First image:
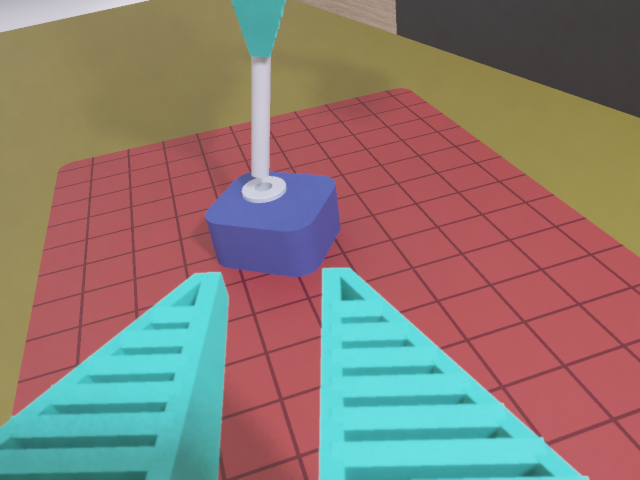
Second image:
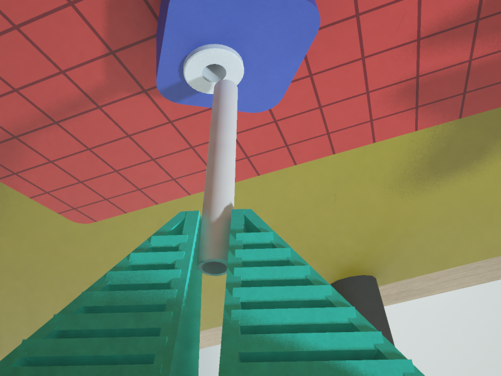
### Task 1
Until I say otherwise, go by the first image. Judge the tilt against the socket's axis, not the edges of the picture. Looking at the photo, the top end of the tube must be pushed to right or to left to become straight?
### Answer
left

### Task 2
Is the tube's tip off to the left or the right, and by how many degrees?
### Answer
The left, 11°

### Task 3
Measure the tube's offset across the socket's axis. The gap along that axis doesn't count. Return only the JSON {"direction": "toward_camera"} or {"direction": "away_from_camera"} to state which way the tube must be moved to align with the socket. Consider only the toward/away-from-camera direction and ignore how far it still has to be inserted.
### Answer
{"direction": "away_from_camera"}

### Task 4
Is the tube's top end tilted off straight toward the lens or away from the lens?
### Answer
Away from the lens, 5 degrees.

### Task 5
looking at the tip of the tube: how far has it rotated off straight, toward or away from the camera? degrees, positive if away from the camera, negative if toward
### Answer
-5°
